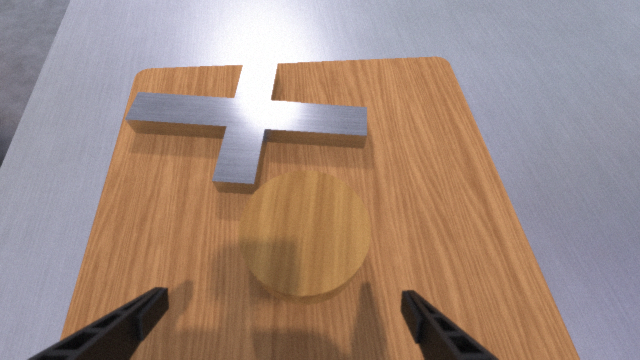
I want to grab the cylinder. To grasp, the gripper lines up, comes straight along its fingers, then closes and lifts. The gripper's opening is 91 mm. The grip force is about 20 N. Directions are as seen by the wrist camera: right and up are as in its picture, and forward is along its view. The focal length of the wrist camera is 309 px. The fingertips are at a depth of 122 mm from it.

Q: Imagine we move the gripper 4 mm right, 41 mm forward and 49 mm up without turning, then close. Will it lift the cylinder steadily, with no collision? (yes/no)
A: no

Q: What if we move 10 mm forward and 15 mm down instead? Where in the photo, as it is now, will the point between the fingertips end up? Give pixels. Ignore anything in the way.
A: (288, 324)

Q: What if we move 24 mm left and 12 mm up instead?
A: (224, 267)

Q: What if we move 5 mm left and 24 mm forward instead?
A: (281, 279)

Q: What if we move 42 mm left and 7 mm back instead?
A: (169, 306)

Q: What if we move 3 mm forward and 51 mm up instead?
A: (286, 168)

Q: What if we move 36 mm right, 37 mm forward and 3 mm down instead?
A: (363, 277)

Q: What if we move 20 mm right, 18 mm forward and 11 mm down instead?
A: (334, 307)
